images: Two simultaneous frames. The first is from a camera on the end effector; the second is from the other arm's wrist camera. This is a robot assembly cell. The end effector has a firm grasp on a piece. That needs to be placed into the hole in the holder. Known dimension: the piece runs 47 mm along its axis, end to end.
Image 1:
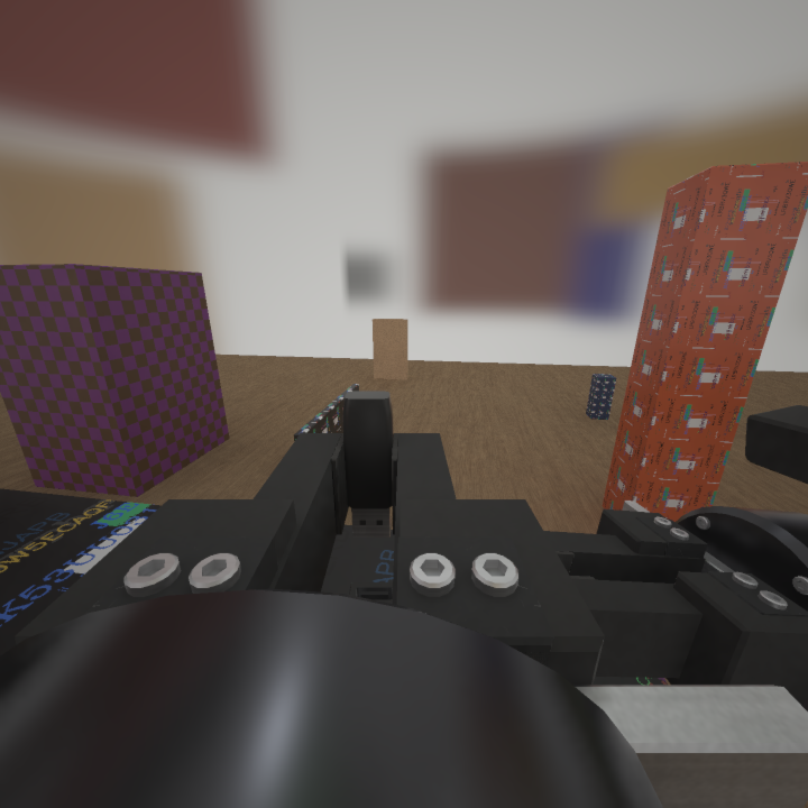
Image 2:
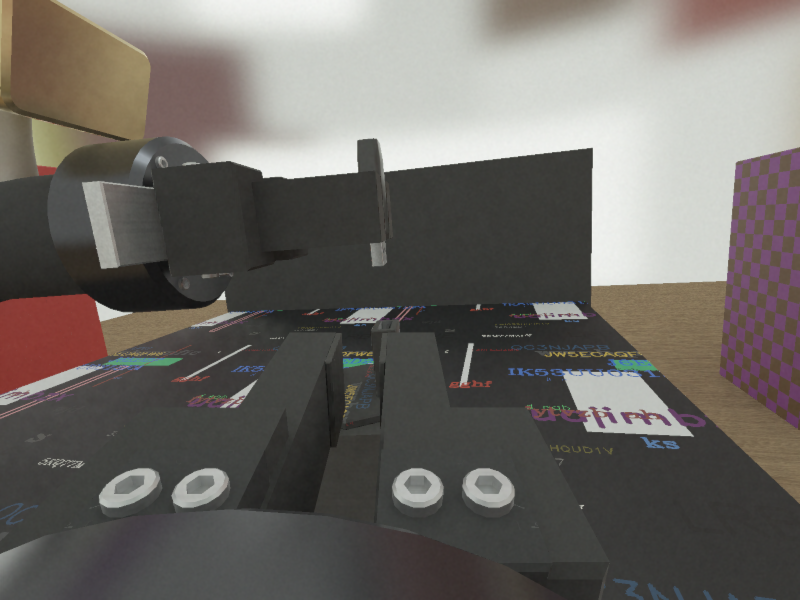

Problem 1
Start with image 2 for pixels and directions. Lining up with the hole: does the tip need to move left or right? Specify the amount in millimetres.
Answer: 0 mm
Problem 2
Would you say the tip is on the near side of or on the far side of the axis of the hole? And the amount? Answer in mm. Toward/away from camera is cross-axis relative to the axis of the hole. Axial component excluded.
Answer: 0 mm
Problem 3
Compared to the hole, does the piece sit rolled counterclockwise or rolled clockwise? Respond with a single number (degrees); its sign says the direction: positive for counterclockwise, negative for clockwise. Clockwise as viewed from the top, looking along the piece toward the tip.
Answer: 0
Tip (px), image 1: (372,533)
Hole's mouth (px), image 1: (374,593)
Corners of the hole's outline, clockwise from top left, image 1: (356,587), (392,587), (392,599), (355,599)
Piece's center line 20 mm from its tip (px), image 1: (370,478)
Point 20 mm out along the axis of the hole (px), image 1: (372,545)
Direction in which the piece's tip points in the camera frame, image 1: [0.00, 0.95, 0.31]
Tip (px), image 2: (379,264)
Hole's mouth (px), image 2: (385,324)
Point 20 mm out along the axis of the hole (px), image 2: (380,277)
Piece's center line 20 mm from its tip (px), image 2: (375,214)
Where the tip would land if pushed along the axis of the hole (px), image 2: (385,324)
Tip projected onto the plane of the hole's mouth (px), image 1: (374,593)
